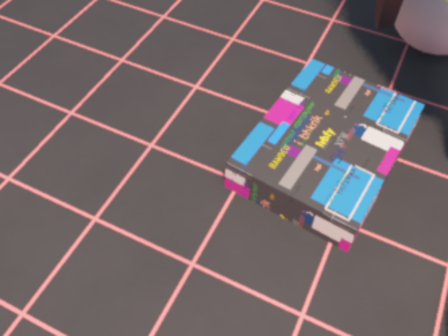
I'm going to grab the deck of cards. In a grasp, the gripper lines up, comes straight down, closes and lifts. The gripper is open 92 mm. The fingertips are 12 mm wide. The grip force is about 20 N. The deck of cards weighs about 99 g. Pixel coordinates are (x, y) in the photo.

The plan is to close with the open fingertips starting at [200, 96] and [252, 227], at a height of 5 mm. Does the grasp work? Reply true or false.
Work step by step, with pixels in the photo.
Way in: clear.
The fingers overlap it by 15 mm from their tips.
They meet a corner or a slope.
That's too steep for friction to hold.
Answer: false
